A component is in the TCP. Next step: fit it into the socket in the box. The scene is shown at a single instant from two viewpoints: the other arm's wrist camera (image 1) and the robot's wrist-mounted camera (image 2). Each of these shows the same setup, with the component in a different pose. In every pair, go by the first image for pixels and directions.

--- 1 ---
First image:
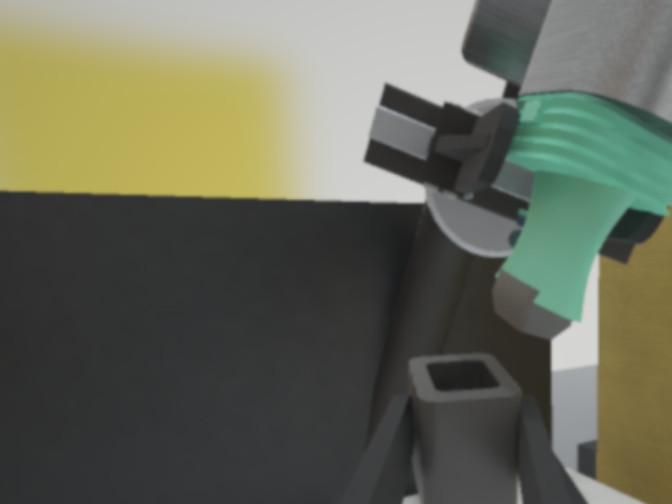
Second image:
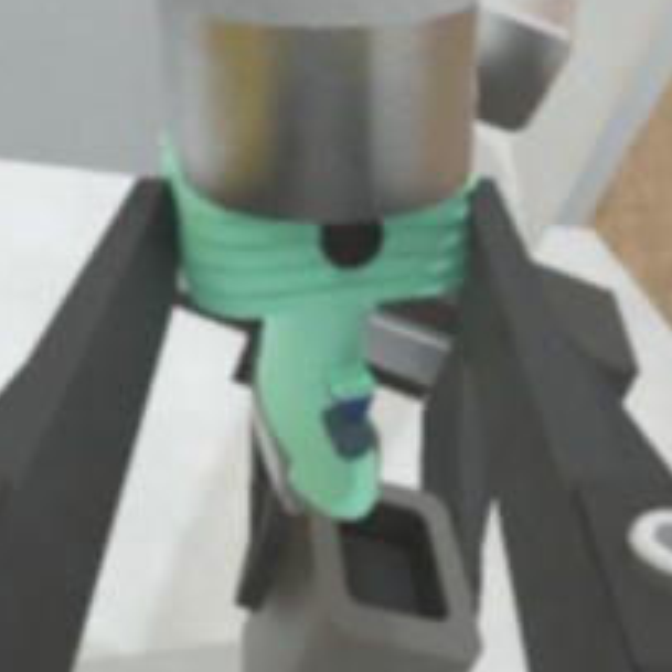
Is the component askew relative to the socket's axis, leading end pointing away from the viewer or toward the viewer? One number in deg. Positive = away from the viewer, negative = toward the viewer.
-2
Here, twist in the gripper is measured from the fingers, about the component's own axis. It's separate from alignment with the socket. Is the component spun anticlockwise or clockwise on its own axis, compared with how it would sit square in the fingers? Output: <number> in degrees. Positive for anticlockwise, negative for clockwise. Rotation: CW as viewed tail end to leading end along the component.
16
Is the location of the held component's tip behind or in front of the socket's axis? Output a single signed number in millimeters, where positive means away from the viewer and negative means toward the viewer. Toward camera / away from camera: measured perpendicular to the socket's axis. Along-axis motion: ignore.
5
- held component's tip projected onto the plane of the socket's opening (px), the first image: [521, 368]

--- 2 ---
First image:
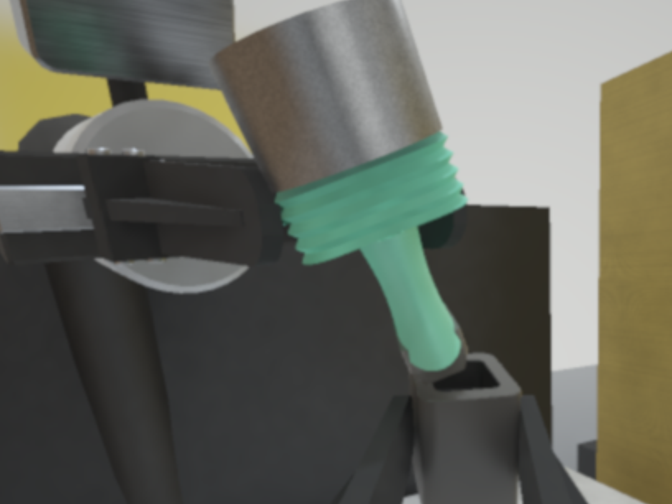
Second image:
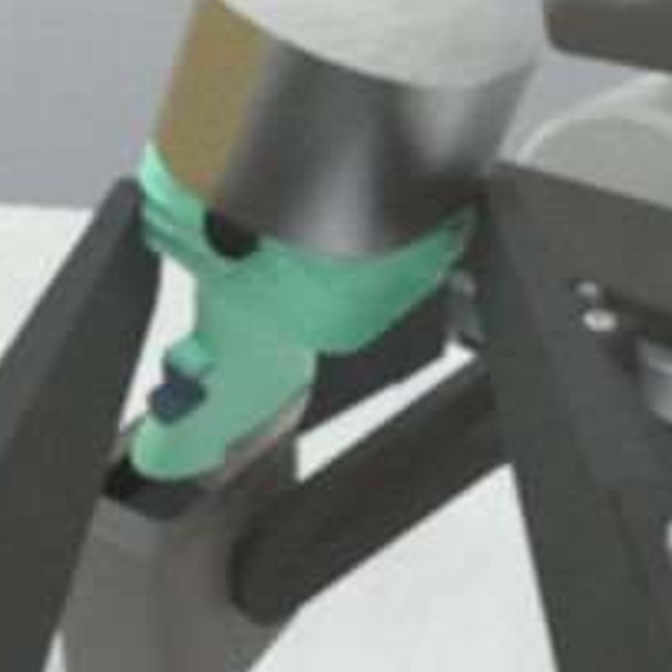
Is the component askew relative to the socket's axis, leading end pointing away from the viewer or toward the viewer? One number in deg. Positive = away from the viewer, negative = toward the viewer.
8
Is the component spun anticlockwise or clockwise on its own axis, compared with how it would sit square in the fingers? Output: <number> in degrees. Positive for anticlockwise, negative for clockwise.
-31
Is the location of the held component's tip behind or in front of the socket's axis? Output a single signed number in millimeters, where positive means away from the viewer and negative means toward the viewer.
-3
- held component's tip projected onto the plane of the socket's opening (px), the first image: [440, 378]

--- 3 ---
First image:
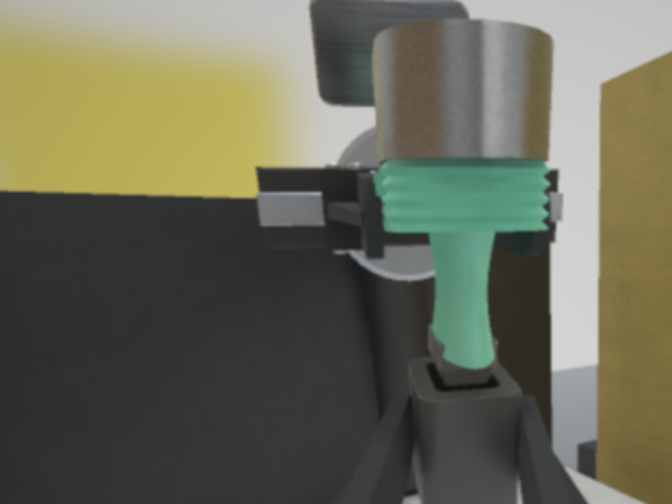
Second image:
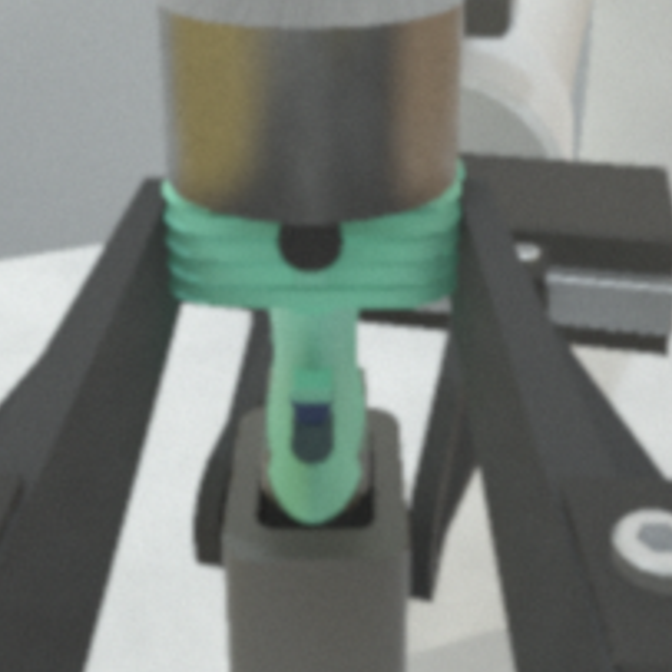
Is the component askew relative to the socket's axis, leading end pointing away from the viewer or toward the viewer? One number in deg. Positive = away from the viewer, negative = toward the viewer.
0
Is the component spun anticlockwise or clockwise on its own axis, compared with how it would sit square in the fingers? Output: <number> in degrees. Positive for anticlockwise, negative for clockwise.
0
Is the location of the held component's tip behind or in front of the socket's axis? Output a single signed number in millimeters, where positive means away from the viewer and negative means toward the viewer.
0
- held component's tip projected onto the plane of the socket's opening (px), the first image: [461, 374]

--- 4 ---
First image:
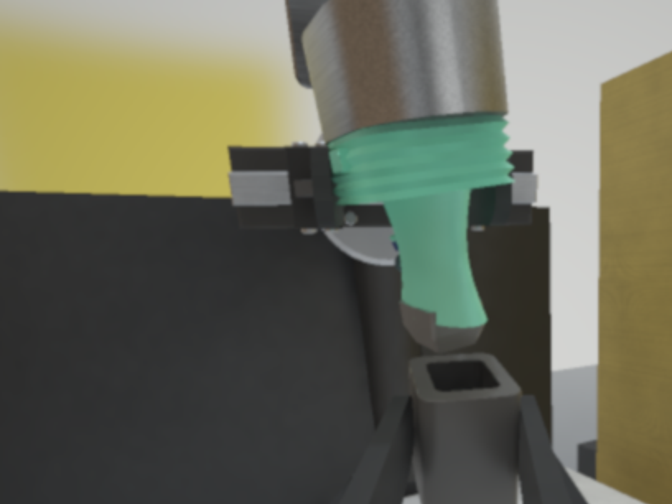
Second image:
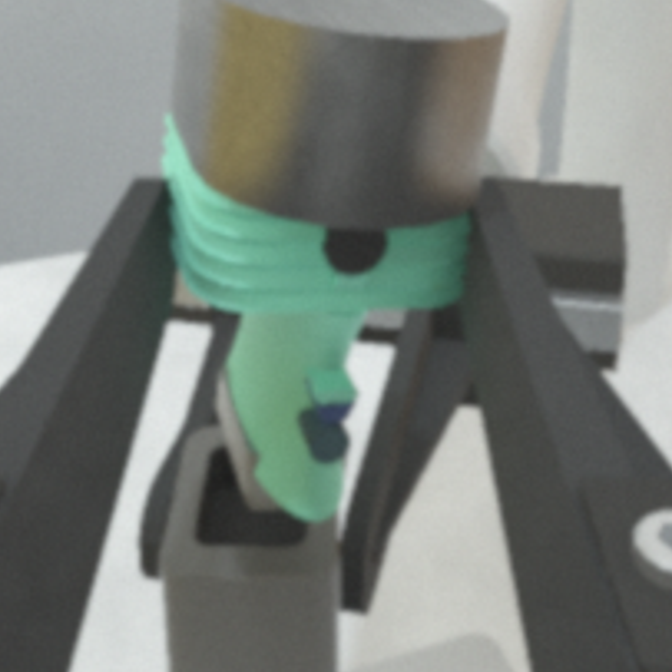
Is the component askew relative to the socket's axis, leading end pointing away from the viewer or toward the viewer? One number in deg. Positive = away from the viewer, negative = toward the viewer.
1
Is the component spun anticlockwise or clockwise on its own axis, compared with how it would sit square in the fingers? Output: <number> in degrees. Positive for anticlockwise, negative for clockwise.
17
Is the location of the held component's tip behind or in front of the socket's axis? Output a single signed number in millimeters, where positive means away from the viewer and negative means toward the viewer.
4
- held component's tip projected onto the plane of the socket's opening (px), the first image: [445, 369]

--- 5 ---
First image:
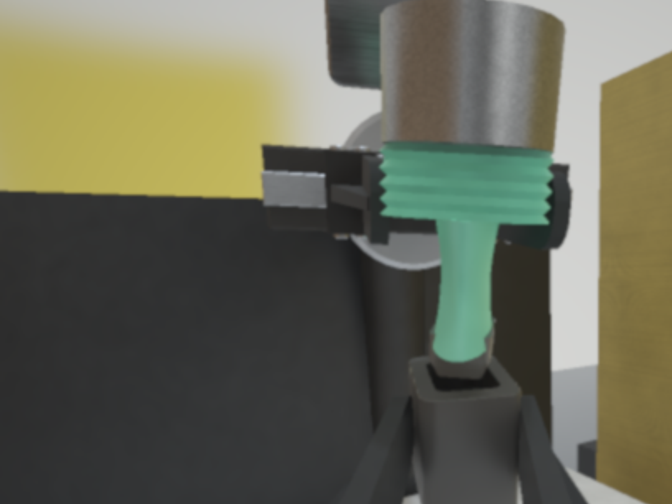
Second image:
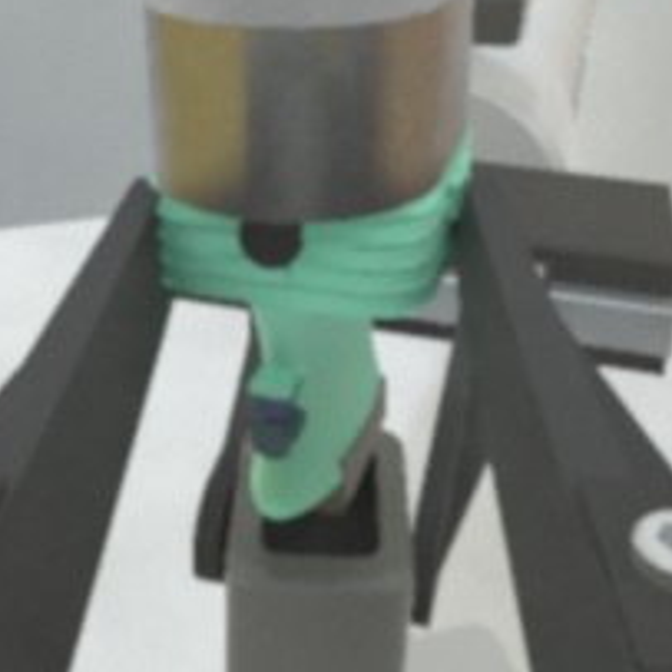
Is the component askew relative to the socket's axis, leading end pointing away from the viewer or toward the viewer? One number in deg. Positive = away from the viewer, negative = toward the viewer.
1
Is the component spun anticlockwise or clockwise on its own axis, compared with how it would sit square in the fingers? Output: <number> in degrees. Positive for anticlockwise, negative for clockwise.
-16
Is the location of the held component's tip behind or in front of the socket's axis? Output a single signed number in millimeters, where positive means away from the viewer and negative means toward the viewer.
-2
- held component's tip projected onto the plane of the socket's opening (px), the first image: [462, 376]

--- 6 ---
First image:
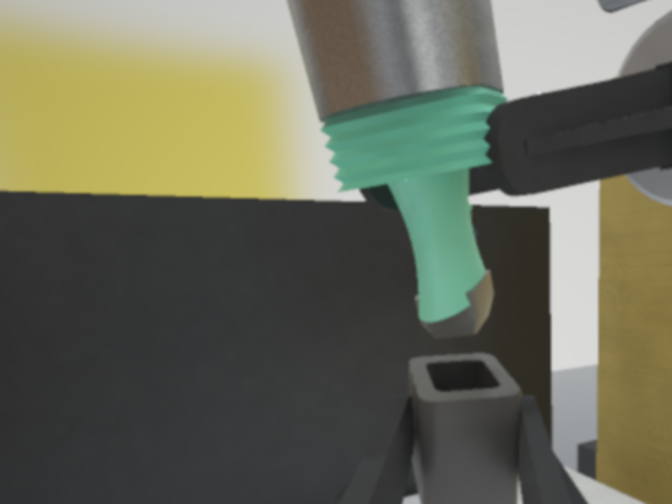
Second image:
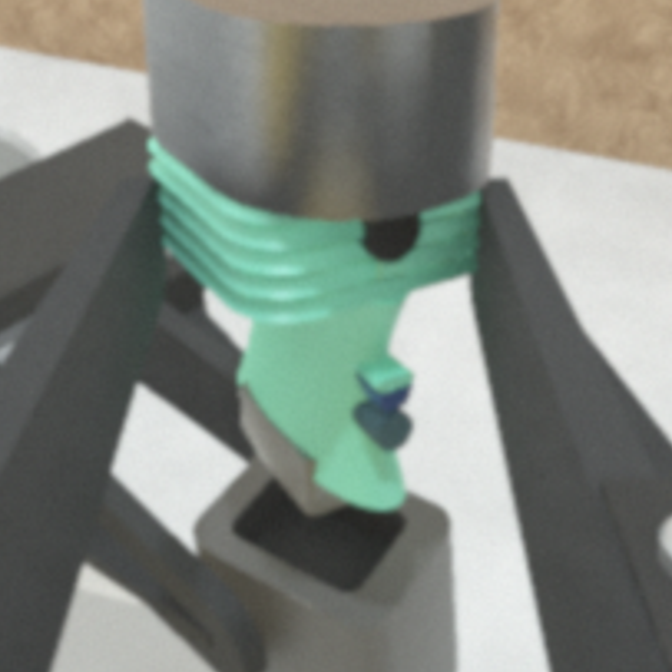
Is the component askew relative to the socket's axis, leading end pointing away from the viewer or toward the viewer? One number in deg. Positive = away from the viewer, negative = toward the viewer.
3
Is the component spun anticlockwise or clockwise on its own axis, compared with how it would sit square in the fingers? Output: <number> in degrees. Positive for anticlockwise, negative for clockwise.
30
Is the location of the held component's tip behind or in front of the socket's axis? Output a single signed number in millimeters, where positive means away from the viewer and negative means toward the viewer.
2
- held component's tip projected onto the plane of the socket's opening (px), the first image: [463, 372]
